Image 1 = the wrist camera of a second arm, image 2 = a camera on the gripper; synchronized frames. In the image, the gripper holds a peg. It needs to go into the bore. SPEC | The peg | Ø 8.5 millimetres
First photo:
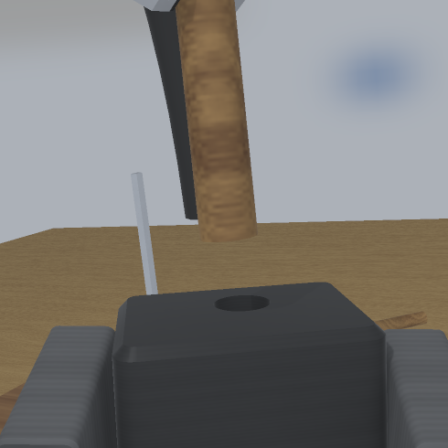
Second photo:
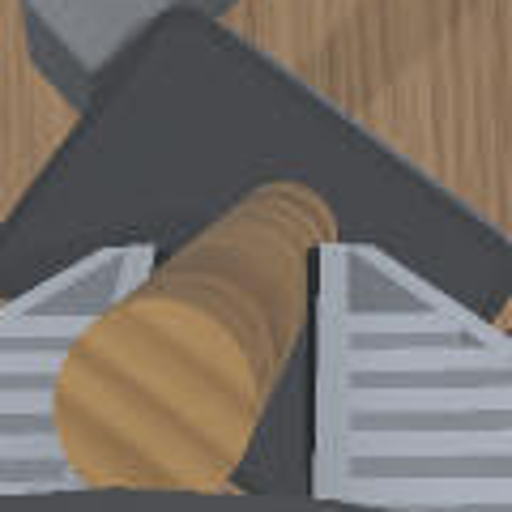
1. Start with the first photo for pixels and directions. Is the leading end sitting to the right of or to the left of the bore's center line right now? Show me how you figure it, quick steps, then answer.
Leading end at (228, 236), bore at (242, 302)
Gap along the axis ≈ 12.4 mm
Pushed straight in, it lands at (232, 319)
Its miss has a component of 10.5 px to the left
Scale that way ≈ 6.5 px/mm
Offset = 10.5 / 6.5 = 1.6 mm
Answer: Left
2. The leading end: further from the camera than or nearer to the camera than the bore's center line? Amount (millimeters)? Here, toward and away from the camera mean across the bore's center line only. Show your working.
Leading end at (228, 236), bore at (242, 302)
Gap along the axis ≈ 12.4 mm
Pushed straight in, it lands at (232, 319)
Its miss has a component of 16.0 px nearer to the camera
Scale that way ≈ 1.89 px/mm
Offset = 16.0 / 1.89 = 8.5 mm
Answer: 8.5 mm nearer
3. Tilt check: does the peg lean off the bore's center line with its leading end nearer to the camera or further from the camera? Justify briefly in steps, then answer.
If it were straight, the peg would be seen about 80° from end-on
It's seen about 81° from end-on
Its back end leans 81 - 80 = 1° further from the camera, so its leading end points nearer to the camera
Answer: Nearer
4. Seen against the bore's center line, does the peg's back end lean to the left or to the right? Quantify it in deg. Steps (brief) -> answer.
Leading end at (228, 236)
30 mm back along its center line: (207, 28)
If it were straight, that would be at (220, 26)
The difference has a component of 13.2 px to the left
At about 7.08 px/mm, that's 13.2 / 7.08 = 1.9 mm
Its back end leans asin(1.9 / 30) = 4° that way, so its leading end points to the right
Answer: 4 deg left
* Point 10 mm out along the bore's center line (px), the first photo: (239, 241)
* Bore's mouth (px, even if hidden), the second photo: (213, 296)
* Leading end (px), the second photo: (283, 238)
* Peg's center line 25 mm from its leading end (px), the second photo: (254, 274)
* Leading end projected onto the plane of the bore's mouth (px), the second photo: (297, 233)
